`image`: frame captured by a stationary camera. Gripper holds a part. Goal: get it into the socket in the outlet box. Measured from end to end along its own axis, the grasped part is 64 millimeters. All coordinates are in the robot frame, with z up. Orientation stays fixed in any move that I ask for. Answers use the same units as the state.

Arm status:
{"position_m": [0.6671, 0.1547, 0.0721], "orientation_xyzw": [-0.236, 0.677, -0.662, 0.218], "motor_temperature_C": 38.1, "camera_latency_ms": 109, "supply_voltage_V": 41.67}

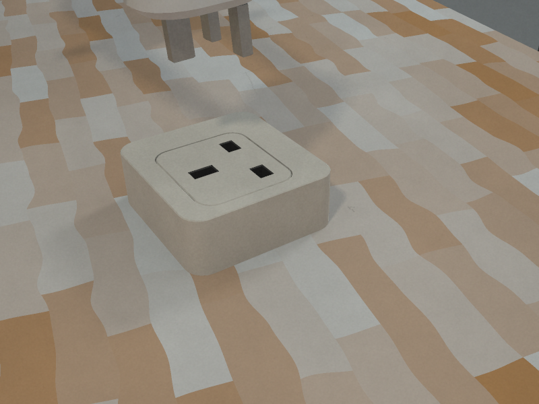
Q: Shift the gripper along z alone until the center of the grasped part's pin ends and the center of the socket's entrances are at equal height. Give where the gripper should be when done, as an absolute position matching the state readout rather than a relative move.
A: [0.6671, 0.1547, 0.0340]
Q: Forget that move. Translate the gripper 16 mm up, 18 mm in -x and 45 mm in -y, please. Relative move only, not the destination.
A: [-0.0180, -0.0450, 0.0160]
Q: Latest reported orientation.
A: [-0.236, 0.677, -0.662, 0.218]
